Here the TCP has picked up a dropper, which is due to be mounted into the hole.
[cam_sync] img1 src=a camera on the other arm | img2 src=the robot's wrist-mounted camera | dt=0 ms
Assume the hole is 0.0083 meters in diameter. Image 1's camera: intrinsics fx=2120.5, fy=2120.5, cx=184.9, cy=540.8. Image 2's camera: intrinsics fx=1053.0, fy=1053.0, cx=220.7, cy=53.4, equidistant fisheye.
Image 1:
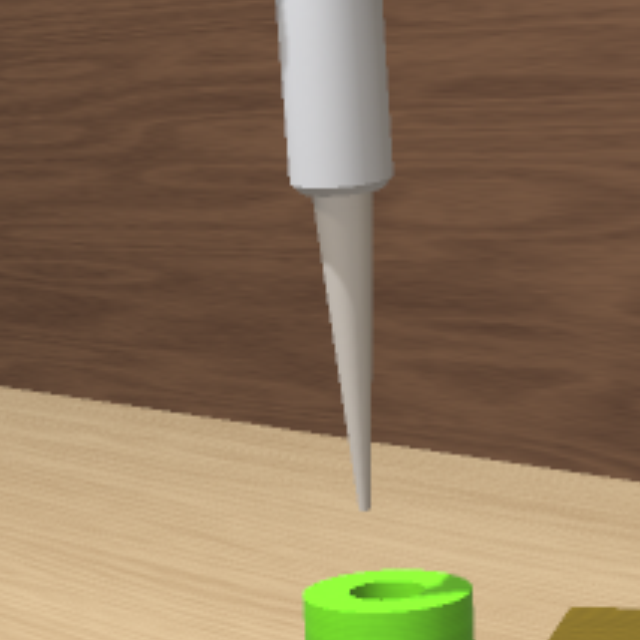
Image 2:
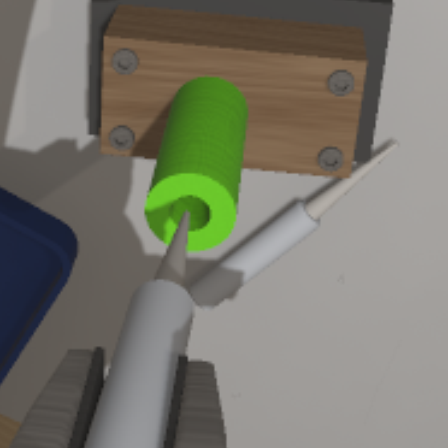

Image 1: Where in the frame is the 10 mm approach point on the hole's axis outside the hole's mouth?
(382, 500)
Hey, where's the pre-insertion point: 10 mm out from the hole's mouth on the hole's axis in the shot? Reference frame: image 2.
(185, 240)
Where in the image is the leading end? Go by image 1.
(364, 509)
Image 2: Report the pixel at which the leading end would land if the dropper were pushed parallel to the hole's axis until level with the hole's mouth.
(191, 186)
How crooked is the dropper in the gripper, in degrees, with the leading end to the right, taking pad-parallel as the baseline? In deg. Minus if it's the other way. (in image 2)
1
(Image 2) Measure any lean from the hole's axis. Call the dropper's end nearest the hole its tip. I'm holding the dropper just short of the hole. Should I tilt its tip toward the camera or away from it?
Toward the camera.
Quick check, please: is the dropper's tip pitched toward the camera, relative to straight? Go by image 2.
No
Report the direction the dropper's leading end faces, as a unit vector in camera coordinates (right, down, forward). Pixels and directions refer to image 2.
[0.08, -0.29, 0.95]
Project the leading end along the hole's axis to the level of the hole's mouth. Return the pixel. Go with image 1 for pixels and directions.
(370, 605)
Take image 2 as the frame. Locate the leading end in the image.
(186, 213)
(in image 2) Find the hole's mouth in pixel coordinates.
(190, 213)
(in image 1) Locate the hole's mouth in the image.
(387, 590)
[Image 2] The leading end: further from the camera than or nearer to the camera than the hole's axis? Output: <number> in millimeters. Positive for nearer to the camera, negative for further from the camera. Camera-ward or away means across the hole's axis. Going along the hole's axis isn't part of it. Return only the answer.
6.2
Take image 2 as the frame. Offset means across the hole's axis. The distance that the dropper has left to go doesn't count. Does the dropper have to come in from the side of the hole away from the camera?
No
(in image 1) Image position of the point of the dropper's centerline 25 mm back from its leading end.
(348, 273)
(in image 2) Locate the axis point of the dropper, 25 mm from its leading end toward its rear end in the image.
(169, 278)
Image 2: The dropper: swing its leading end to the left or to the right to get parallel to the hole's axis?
left
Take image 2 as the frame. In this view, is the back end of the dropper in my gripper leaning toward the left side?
Yes
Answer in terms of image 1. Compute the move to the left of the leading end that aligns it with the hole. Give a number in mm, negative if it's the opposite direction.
-1.9
